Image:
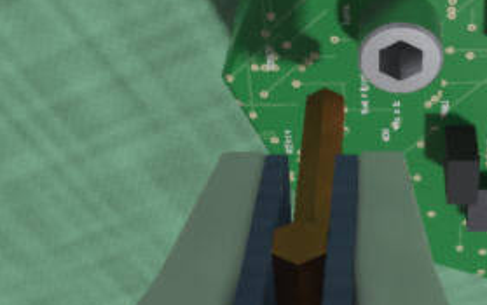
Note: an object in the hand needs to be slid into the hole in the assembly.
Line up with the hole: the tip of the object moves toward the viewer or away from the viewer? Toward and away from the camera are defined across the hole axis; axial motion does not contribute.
Toward

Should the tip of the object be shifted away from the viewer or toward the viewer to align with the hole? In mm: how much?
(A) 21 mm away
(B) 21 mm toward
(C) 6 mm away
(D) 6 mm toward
D
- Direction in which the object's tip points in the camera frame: [-0.01, -0.55, 0.84]
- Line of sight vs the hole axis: 35 deg
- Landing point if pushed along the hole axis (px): [325, 102]
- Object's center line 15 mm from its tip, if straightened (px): [318, 194]

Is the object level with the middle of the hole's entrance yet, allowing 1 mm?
Yes
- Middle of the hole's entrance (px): [400, 60]
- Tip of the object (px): [325, 102]
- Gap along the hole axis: 0 mm
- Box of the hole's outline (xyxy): [378, 40, 422, 80]
